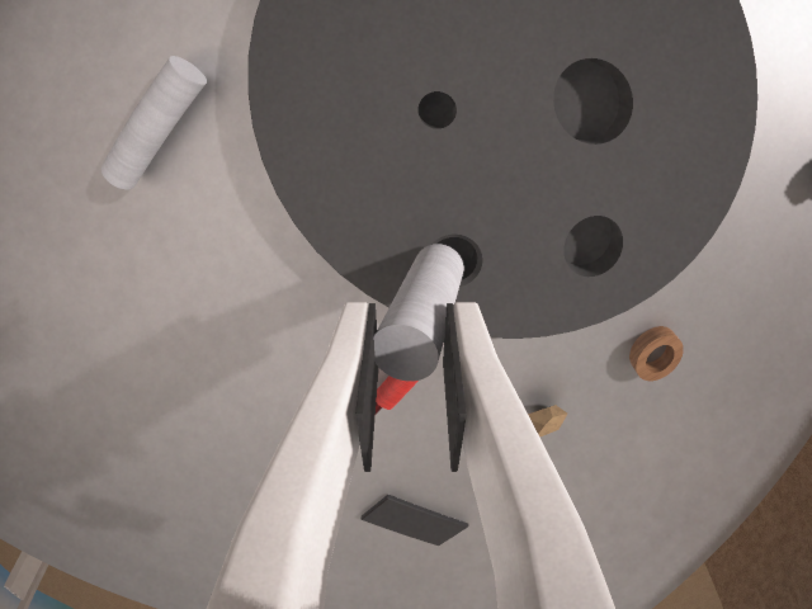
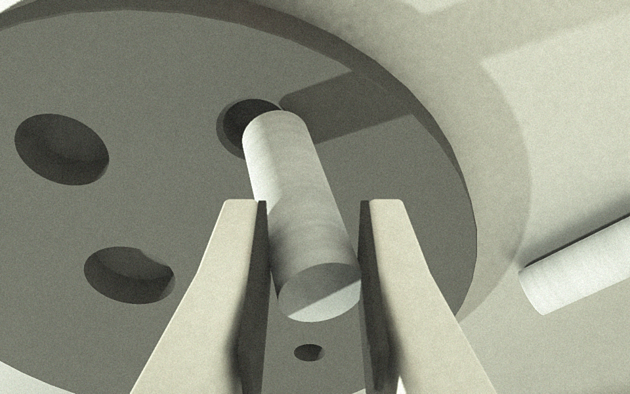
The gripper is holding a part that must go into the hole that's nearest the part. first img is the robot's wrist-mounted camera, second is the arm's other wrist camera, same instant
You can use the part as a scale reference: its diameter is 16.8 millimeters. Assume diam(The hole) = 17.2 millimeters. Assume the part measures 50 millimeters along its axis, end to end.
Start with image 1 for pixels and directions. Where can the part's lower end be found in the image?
(439, 267)
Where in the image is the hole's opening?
(453, 261)
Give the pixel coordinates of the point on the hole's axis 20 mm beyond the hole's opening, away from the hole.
(459, 287)
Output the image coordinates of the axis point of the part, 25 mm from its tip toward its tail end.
(424, 302)
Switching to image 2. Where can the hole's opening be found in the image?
(255, 130)
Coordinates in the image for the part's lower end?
(275, 138)
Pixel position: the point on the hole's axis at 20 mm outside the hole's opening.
(249, 181)
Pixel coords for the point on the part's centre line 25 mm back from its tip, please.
(295, 204)
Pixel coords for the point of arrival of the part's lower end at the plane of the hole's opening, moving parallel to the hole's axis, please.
(276, 129)
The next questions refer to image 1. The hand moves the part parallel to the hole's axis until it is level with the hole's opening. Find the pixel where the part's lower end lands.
(438, 262)
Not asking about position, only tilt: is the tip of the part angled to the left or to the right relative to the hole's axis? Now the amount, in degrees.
13° right
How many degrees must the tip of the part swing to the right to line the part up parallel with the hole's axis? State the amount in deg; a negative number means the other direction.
-13
